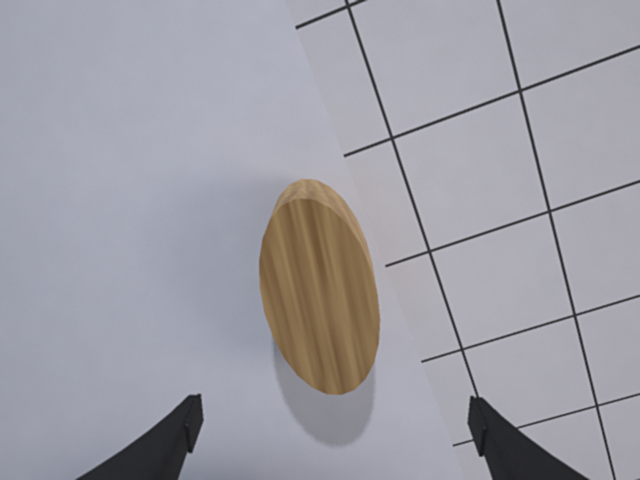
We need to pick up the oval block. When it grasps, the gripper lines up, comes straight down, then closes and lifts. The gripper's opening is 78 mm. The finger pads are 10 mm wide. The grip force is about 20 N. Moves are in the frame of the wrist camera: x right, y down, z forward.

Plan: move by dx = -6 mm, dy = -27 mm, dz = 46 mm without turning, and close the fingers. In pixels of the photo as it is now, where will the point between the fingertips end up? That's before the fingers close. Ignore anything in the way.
(315, 299)

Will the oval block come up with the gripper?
No.
